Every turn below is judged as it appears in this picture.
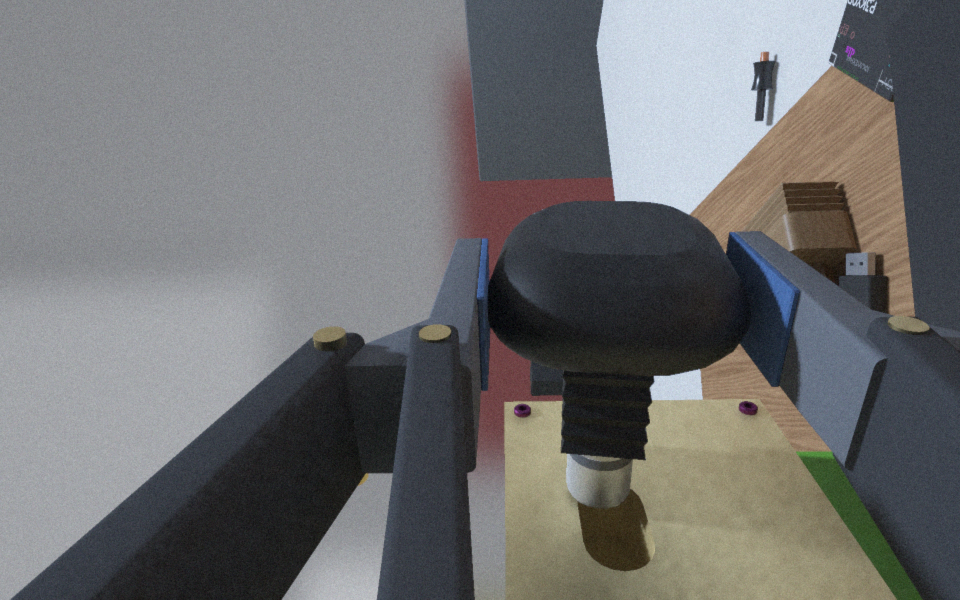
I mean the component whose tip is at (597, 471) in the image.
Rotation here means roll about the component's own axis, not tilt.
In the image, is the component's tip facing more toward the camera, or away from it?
away
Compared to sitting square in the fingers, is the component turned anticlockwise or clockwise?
clockwise
